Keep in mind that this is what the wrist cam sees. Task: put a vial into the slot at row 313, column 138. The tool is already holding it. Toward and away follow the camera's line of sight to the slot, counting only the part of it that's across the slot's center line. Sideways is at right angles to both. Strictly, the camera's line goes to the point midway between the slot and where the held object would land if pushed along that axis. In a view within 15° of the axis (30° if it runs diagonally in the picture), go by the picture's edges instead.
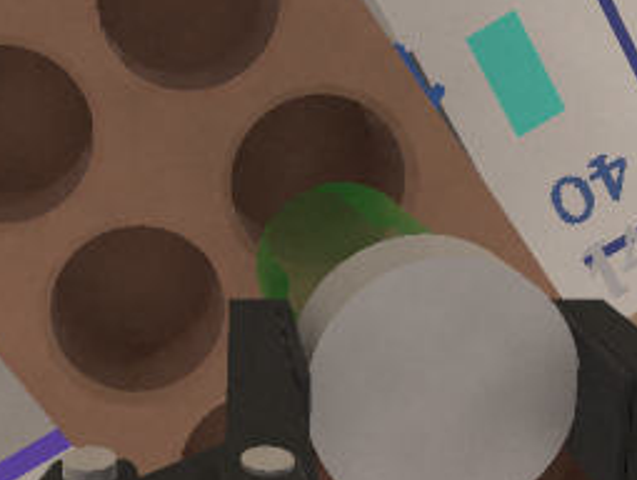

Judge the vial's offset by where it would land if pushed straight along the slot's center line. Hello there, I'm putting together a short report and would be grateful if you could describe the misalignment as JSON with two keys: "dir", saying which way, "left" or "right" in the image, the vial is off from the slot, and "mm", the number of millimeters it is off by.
{"dir": "right", "mm": 35.2}
